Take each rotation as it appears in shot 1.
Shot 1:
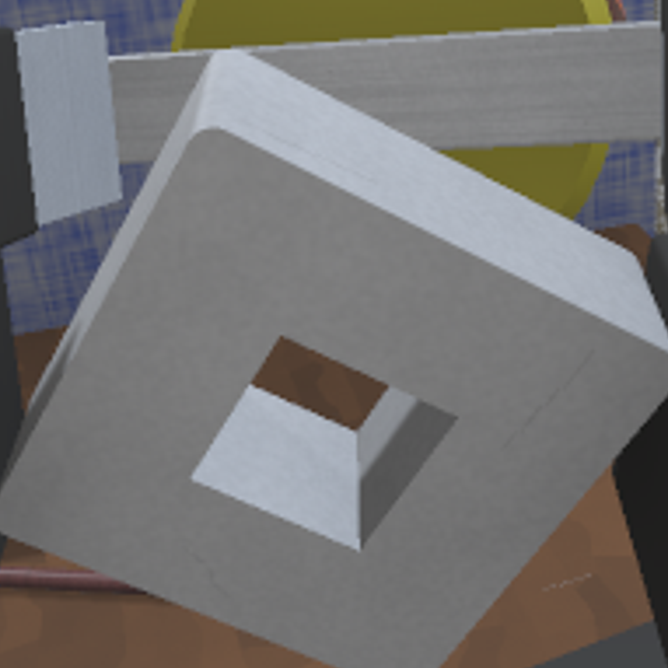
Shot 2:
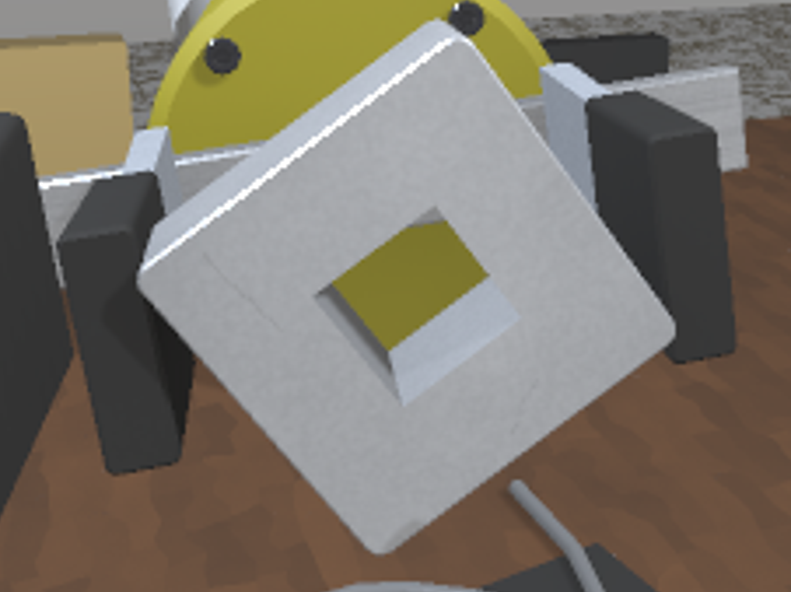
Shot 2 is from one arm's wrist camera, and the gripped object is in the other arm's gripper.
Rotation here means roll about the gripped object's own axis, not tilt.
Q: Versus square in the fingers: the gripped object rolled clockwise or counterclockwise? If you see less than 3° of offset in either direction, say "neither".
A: clockwise
